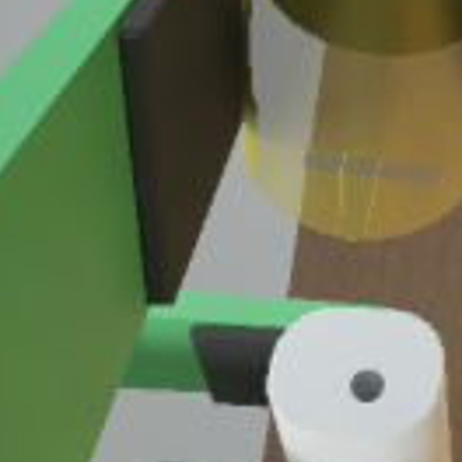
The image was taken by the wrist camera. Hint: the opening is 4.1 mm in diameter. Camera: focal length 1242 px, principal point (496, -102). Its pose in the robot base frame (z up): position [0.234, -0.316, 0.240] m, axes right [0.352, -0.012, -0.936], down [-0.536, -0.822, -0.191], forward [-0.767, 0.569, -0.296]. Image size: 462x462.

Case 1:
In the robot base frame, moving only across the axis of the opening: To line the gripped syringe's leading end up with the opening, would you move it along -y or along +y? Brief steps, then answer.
Move right ≈ -1.1 mm, along [0.30, 0.20, -0.93]
Move farther from the camera ≈ -2.9 mm, along [-0.26, 0.96, 0.12]
y: -1.1 × 0.2 + -2.9 × 0.96 = -3.0 mm
Answer: -y
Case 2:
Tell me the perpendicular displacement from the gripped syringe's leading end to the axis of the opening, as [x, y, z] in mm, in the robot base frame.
[0.4, -3.0, 0.7]
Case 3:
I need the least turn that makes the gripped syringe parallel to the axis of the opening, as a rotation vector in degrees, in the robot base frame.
[2, -8, 0]
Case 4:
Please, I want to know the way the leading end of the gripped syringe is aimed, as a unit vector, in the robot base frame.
[-0.96, -0.21, -0.20]
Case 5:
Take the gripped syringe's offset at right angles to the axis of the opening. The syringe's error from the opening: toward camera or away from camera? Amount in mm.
Away from camera, 2.9 mm.
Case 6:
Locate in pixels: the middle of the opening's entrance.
(367, 385)
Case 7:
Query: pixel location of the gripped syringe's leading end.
(353, 228)
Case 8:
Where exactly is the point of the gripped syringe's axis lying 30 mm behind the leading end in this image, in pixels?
(375, 41)
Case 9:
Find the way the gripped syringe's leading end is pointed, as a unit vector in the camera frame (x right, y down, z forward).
[-0.14, 0.72, 0.68]
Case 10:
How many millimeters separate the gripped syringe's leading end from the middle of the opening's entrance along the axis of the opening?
29.2 mm
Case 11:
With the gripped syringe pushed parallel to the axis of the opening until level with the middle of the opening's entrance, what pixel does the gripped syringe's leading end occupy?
(372, 360)
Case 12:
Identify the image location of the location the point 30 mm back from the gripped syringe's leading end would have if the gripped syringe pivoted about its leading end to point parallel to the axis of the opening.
(325, 41)
